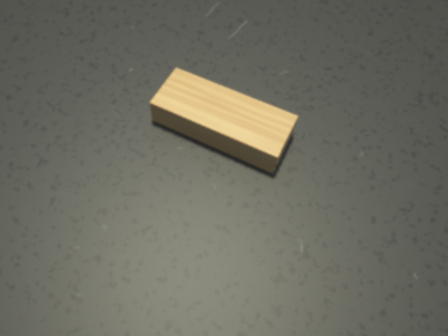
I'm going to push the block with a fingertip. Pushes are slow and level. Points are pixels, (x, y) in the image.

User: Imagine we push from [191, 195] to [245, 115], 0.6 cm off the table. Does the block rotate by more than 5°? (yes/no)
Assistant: yes
